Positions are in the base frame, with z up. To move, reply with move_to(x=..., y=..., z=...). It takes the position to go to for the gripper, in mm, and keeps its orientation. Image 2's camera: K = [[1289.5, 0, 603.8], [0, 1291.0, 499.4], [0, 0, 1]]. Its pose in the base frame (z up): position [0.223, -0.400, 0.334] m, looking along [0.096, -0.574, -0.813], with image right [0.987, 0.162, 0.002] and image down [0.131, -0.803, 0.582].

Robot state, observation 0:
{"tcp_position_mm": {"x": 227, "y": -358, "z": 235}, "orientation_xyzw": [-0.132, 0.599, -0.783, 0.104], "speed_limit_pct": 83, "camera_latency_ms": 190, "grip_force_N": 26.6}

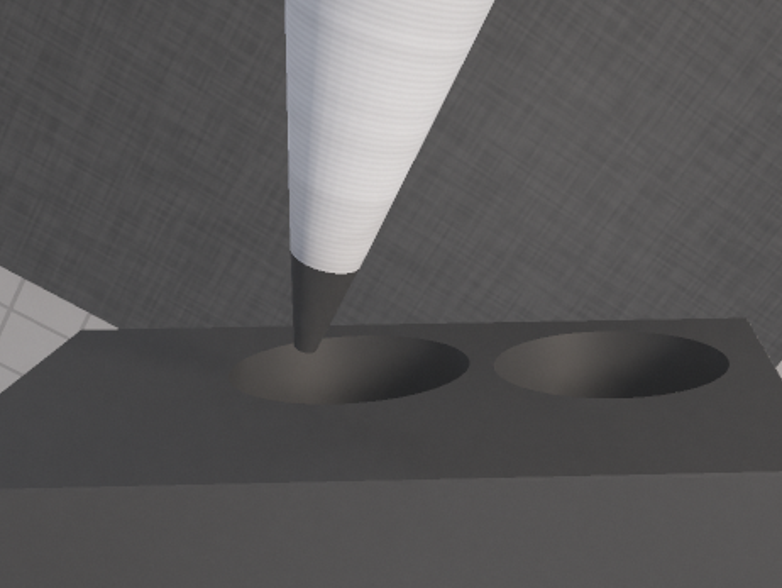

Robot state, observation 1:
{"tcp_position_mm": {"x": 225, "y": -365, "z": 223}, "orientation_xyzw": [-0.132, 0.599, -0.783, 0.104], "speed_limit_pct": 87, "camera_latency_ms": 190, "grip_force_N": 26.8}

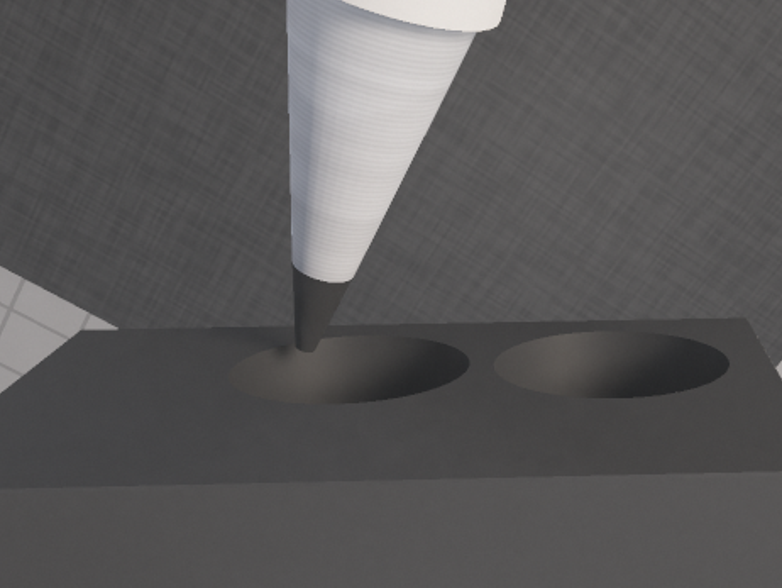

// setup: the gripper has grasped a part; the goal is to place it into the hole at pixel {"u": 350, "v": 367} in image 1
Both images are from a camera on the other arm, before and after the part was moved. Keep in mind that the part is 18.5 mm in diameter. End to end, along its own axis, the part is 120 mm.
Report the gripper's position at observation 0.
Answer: {"x": 227, "y": -358, "z": 235}
